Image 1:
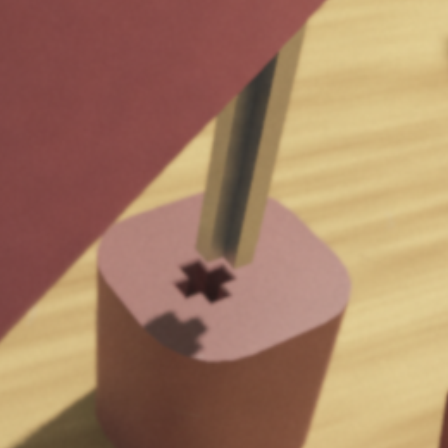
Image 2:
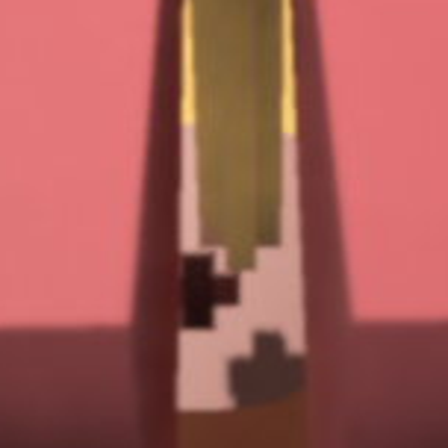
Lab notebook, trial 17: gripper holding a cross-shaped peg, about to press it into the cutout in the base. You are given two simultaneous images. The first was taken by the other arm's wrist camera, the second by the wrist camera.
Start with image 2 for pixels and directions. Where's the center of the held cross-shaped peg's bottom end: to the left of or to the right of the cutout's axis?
Right
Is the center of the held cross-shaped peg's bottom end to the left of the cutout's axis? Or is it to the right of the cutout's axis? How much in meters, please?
Right, 0.005 m
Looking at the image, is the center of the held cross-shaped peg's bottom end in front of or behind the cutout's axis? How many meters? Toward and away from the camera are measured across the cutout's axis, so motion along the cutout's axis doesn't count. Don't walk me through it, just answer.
In front, 0.001 m
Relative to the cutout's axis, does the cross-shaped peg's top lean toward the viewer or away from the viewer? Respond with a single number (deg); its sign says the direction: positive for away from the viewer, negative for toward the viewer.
1
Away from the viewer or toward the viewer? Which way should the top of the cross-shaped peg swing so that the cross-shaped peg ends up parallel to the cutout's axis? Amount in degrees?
Toward, 1°
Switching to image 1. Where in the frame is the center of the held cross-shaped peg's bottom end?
[225, 249]
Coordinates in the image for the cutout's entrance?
[204, 280]
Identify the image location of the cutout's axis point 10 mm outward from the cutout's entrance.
[211, 227]
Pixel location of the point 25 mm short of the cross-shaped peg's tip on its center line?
[257, 85]
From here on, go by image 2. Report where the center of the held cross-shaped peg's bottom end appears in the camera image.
[240, 237]
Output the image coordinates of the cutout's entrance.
[198, 290]
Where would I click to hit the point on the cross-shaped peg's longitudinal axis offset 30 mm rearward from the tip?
[237, 21]
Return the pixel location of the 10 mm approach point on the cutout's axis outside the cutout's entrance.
[193, 232]
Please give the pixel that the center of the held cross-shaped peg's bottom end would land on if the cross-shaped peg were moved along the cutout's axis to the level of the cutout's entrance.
[243, 296]
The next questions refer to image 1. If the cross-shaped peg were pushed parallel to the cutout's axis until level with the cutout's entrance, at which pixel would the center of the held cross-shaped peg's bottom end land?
[217, 302]
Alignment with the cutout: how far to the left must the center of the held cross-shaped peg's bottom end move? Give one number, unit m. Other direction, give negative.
0.002
